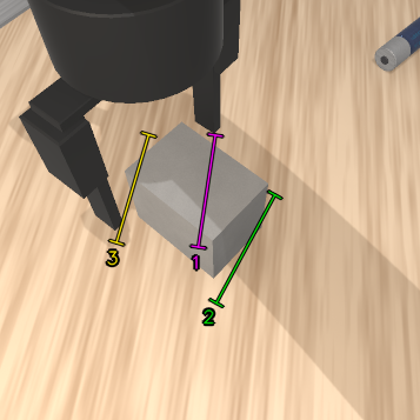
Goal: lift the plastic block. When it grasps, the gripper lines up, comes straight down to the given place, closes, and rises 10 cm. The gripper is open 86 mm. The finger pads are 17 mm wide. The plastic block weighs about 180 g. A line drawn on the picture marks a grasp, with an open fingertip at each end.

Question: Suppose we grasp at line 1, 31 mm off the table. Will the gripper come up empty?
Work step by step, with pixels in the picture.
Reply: Open fingertips: (198, 247) and (215, 135)
Way in: a finger hits the plastic block at (207, 236).
Answer: Yes.
